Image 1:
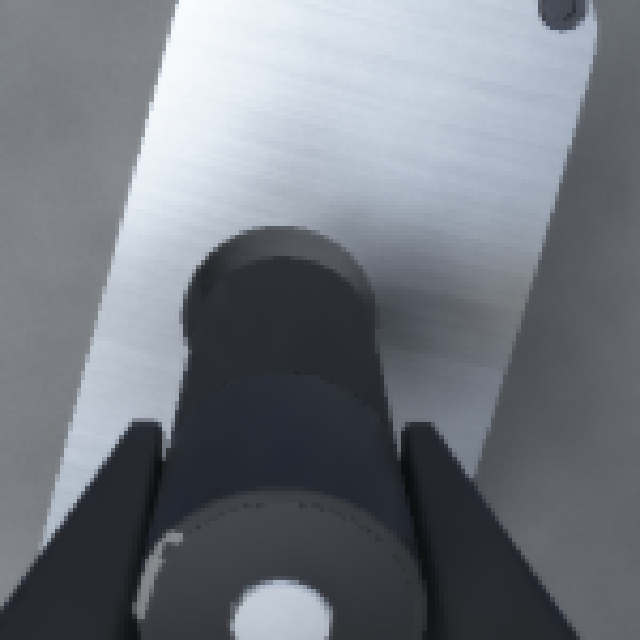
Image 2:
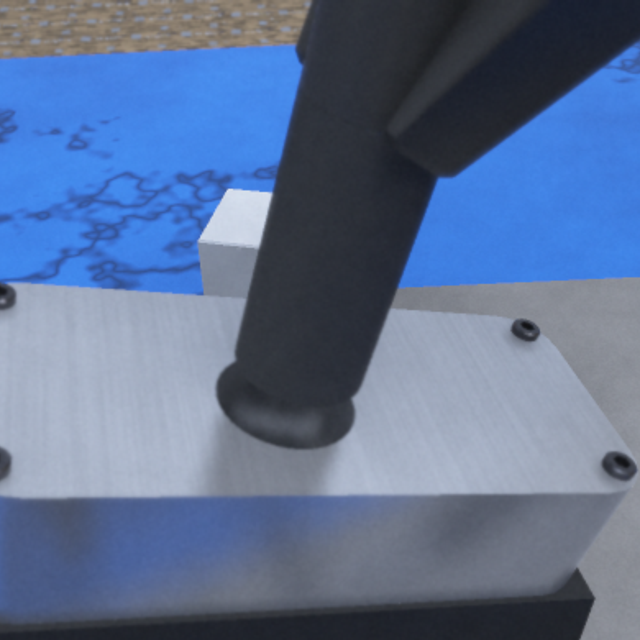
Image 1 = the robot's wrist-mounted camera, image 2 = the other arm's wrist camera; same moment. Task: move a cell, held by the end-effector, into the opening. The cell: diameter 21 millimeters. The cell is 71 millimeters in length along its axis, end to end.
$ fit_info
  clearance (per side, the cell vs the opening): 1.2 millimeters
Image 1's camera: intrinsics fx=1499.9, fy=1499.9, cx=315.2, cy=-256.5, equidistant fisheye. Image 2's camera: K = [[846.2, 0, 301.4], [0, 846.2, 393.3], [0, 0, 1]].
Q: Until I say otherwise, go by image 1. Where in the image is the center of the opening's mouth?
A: x=279, y=318
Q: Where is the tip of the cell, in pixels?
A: x=283, y=341
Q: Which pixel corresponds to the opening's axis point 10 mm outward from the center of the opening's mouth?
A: x=279, y=343
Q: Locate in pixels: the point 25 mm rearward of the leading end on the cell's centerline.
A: x=283, y=413
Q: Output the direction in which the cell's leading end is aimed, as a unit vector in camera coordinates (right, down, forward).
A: [-0.02, 0.10, 1.00]
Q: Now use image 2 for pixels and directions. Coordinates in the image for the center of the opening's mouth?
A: x=286, y=399
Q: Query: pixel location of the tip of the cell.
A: x=298, y=364
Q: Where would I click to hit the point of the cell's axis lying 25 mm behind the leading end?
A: x=340, y=228
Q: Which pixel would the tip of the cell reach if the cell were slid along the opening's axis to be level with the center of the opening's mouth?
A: x=289, y=396
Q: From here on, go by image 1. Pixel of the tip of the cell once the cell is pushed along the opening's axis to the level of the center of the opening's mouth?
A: x=284, y=325
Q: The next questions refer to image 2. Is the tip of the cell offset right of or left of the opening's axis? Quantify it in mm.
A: 0 mm
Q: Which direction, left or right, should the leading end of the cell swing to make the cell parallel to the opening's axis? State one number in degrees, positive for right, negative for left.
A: 0.1
